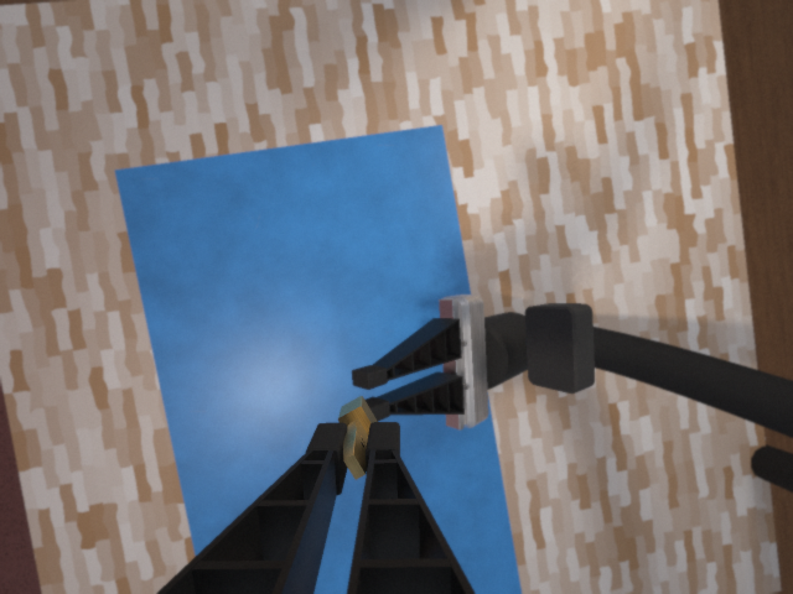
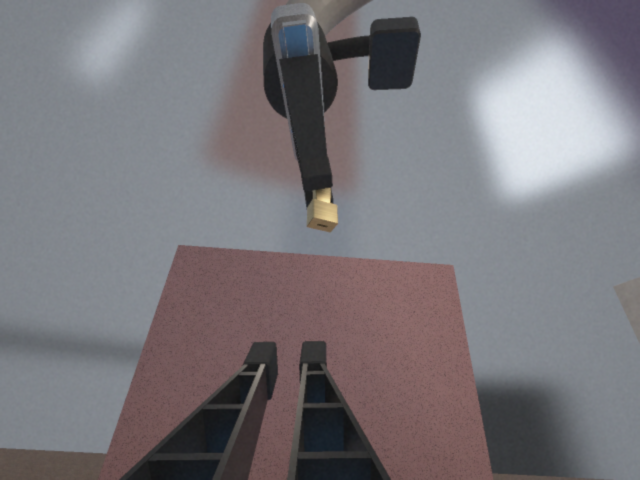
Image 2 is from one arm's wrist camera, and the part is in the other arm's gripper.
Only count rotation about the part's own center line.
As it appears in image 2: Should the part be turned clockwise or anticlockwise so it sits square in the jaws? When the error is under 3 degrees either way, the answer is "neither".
Anticlockwise
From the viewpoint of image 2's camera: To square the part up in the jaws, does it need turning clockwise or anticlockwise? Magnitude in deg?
27 degrees anticlockwise
